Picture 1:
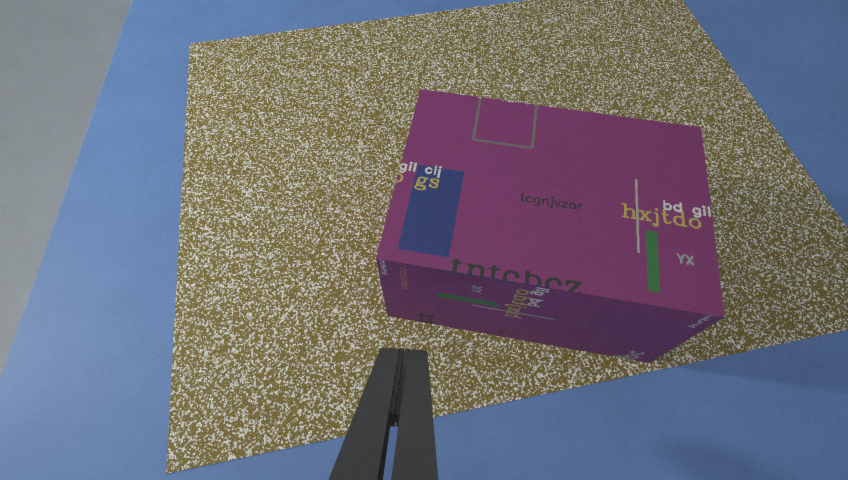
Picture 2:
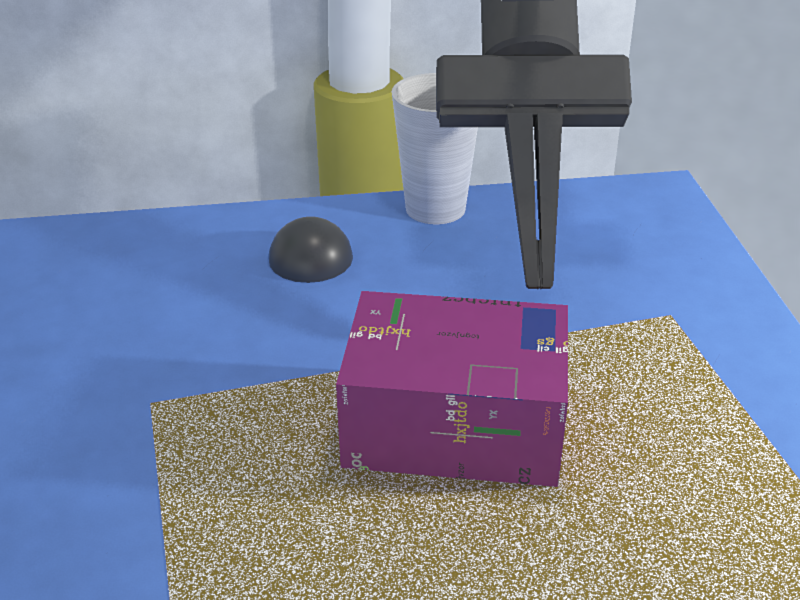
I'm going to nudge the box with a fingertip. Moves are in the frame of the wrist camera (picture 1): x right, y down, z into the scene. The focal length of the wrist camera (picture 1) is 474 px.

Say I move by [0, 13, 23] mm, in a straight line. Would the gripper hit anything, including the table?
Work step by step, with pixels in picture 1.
Path of the gripper's tip: [404, 354] to [406, 370]
Height above the table: 55 mm to 28 mm
Nothing is in the way.
Answer: No.
